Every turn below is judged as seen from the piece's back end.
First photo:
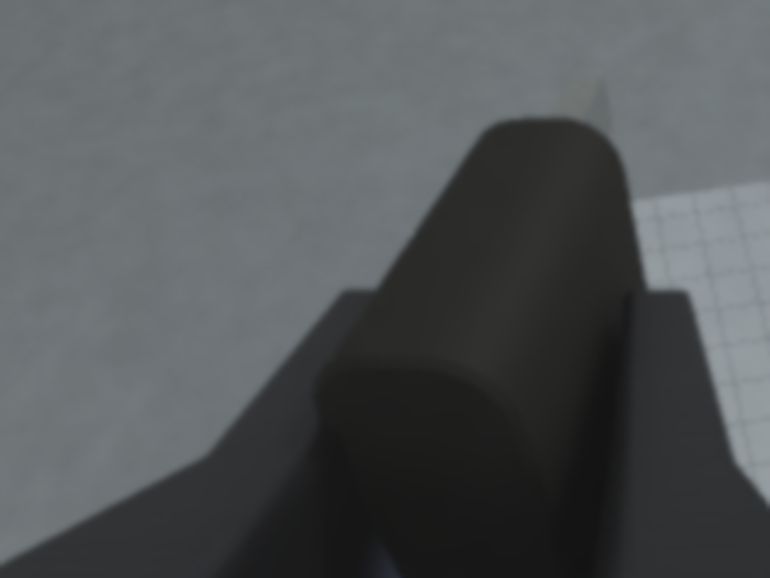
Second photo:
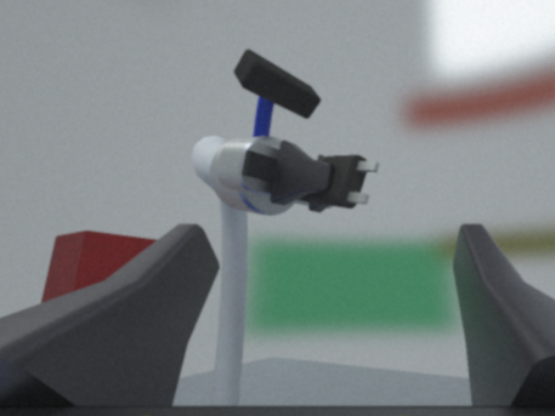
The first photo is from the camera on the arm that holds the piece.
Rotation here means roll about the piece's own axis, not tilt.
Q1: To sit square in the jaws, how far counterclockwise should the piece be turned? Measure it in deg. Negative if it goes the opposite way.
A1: -8
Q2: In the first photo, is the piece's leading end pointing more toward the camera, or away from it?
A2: Away
